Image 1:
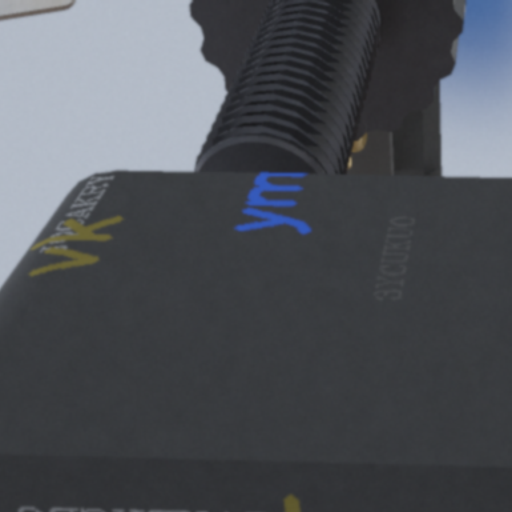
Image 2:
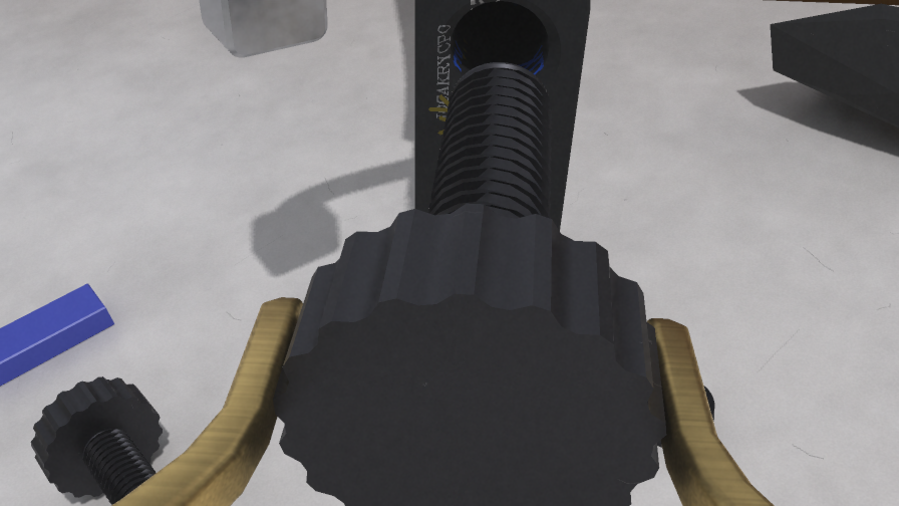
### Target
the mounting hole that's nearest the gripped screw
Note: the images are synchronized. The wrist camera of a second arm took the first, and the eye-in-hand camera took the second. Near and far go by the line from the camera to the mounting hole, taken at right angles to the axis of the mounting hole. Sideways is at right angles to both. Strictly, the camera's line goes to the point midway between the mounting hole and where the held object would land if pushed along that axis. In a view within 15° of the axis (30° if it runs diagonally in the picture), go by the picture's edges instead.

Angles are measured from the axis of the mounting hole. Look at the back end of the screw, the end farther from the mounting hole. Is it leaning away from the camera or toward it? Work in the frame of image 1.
Toward it
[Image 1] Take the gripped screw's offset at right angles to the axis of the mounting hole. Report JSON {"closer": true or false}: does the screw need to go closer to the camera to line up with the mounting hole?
{"closer": true}
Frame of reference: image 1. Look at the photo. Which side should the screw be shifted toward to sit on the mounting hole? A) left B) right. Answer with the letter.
B
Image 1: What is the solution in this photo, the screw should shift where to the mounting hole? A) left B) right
B
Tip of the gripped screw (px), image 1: x=261, y=203
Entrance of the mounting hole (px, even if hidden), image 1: x=243, y=318
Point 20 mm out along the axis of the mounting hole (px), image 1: x=283, y=213
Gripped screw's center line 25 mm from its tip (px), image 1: x=298, y=99
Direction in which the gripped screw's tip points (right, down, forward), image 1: [-0.02, 0.61, -0.80]
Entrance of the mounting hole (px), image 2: x=499, y=53
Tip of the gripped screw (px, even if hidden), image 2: x=499, y=106
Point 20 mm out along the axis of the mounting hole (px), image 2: x=498, y=114
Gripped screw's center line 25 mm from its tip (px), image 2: x=489, y=204
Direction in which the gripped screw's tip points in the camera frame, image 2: [0.09, -0.64, 0.76]
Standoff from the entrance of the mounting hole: 22.0 mm
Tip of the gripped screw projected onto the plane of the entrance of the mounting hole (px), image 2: x=500, y=39
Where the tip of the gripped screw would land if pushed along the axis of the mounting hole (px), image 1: x=214, y=317
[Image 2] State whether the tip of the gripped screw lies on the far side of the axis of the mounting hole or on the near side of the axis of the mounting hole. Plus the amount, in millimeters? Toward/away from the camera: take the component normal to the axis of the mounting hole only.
2.6 mm to the near side
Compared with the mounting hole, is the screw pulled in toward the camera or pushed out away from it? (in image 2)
Pulled in
